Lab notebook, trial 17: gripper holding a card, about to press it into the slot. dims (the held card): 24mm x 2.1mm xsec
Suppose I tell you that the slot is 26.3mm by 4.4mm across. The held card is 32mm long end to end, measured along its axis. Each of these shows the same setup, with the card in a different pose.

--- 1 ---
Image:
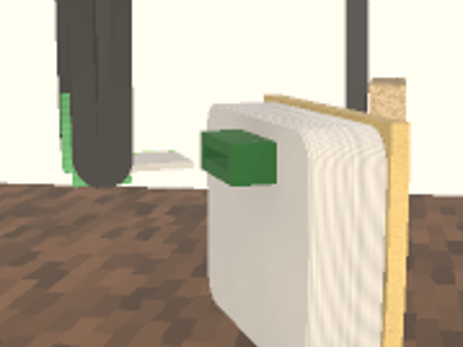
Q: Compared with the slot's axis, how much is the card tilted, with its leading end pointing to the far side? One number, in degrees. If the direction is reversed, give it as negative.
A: 0
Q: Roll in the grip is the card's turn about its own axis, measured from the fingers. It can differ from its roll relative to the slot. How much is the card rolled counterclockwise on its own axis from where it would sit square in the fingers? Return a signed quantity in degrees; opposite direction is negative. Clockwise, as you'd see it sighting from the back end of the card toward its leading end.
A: 0
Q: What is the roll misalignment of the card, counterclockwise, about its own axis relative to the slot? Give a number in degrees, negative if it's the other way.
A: 0

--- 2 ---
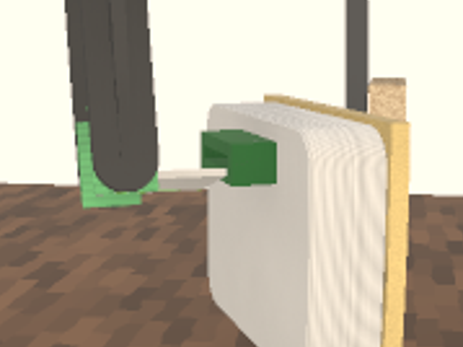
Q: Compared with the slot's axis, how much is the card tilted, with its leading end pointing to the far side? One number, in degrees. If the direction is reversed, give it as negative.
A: 0
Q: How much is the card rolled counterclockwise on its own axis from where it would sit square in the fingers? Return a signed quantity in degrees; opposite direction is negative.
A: 0
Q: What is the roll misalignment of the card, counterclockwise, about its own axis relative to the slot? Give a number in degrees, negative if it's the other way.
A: 19
